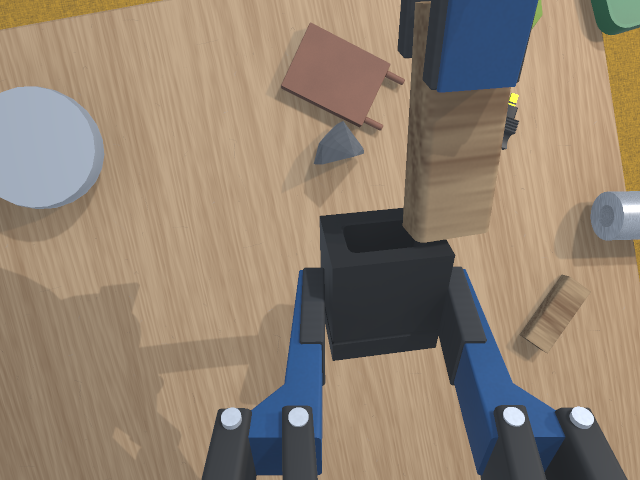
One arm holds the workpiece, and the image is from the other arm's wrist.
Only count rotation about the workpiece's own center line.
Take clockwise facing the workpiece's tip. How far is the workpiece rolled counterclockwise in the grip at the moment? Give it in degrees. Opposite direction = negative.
-6

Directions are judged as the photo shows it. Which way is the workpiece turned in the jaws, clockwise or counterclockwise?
Counterclockwise

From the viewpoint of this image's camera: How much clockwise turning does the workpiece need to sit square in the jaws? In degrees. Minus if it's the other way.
6

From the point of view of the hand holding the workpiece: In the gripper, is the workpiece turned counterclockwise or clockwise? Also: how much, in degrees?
6° counterclockwise

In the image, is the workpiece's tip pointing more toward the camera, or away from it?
Away
